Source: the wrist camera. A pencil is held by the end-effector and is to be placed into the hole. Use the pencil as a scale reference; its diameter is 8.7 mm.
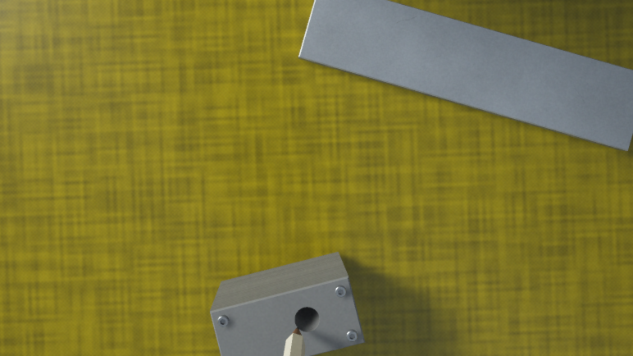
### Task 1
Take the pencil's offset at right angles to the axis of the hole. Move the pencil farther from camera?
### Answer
No
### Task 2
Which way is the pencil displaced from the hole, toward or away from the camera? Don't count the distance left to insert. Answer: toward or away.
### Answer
away
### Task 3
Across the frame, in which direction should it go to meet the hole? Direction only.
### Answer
right
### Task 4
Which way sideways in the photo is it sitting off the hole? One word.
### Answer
left
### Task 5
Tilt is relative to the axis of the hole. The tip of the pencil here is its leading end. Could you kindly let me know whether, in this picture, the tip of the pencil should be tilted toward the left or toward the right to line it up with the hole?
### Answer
The tip should be tilted toward the left.
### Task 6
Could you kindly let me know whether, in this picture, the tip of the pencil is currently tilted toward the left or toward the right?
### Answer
The tip is tilted toward the right.
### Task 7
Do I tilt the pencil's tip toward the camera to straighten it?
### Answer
Yes.
